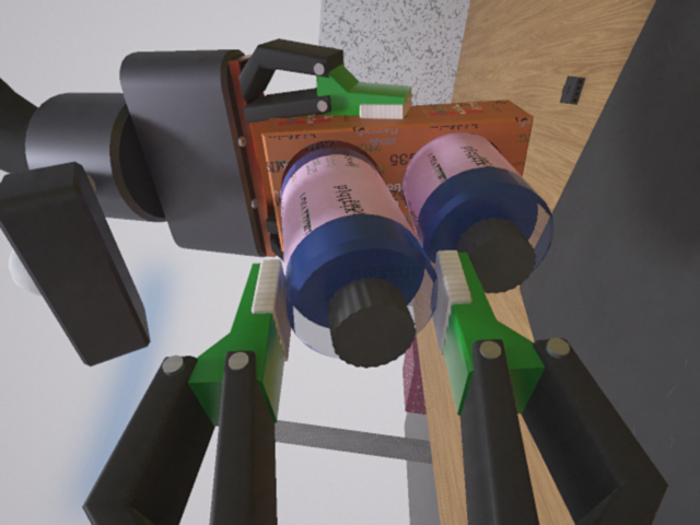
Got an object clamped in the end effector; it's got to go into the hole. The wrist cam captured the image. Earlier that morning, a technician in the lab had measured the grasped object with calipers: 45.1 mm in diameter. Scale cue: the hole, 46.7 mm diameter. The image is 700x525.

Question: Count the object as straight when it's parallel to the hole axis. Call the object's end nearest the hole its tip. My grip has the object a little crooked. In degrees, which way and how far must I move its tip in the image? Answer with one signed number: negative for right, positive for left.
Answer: -8°
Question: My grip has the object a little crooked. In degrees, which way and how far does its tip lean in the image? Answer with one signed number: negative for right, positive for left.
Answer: 8°
